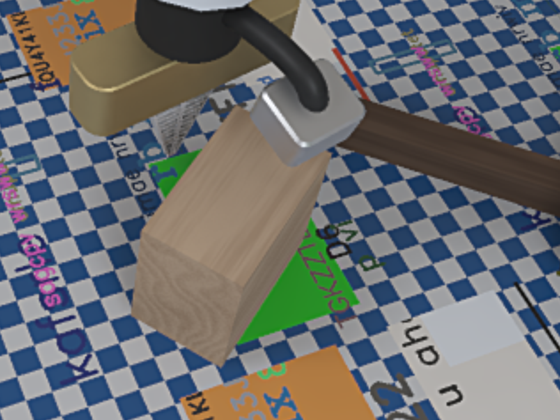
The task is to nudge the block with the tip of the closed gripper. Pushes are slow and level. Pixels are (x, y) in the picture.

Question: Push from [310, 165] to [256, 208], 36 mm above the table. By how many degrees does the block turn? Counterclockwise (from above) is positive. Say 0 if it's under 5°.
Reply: 0
